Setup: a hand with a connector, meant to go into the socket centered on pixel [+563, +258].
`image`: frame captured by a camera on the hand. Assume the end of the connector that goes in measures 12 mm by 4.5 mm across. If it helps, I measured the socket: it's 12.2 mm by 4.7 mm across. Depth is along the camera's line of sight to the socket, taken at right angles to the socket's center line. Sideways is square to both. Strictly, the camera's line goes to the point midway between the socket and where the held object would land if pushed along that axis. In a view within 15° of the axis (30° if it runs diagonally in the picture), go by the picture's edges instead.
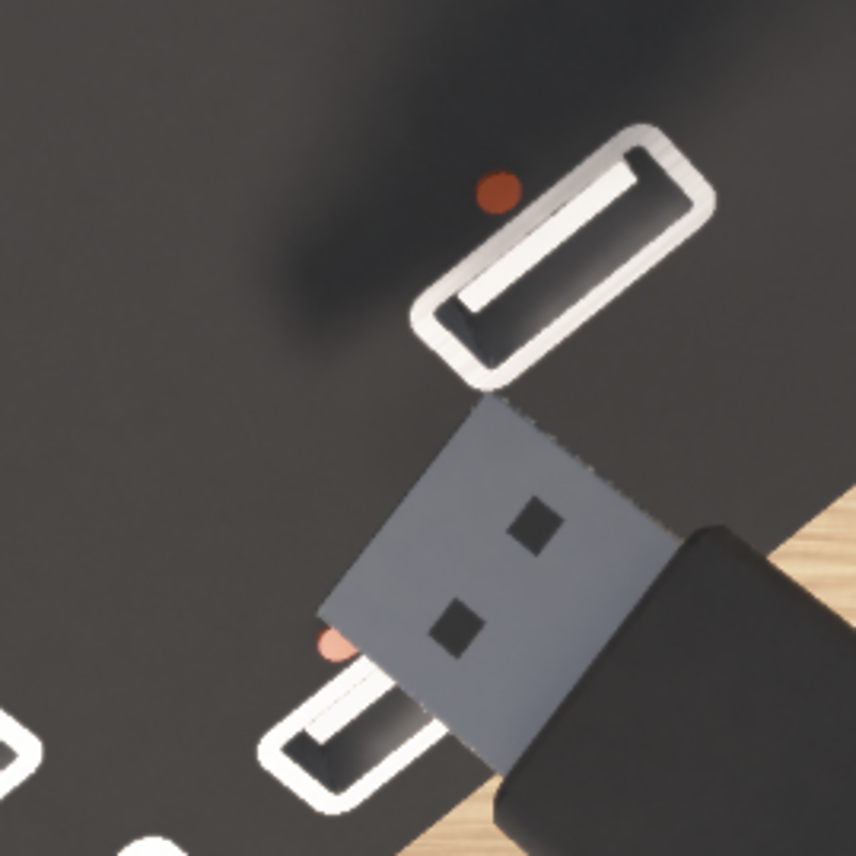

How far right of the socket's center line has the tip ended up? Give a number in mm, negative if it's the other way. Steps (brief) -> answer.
Tip at [417, 508], socket at [563, 258]
Gap along the axis ≈ 7.8 mm
Pushed straight in, it lands at [376, 407]
Its miss has a component of 232.8 px left
Scale that way ≈ 22.11 px/mm
Offset = 232.8 / 22.11 = 10.5 mm
Answer: -10.5
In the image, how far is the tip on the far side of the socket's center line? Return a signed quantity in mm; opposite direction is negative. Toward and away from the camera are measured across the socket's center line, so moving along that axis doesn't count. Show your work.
Tip at [417, 508], socket at [563, 258]
Gap along the axis ≈ 7.8 mm
Pushed straight in, it lands at [376, 407]
Its miss has a component of 52.5 px away from the camera
Scale that way ≈ 17.92 px/mm
Offset = 52.5 / 17.92 = 2.9 mm
Answer: 2.9
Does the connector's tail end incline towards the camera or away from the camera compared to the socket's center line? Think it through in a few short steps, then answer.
If it were straight, the connector would be seen about 39° from end-on
It's seen about 66° from end-on
Its tail end leans 66 - 39 = 27° away from the camera, so its tip points towards the camera
Answer: Away
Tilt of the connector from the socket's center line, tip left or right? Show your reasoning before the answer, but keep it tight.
Tip at [417, 508]
20 mm back along its center line: [772, 804]
If it were straight, that would be at [545, 825]
The difference has a component of 211.4 px right
At about 26.07 px/mm, that's 211.4 / 26.07 = 8.1 mm
Its tail end leans asin(8.1 / 20) = 24° that way, so its tip points left
Answer: Left
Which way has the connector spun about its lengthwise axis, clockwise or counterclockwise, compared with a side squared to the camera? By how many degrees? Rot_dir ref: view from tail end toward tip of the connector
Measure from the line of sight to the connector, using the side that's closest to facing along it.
2 deg counterclockwise
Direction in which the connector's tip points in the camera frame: [-0.73, -0.49, 0.48]
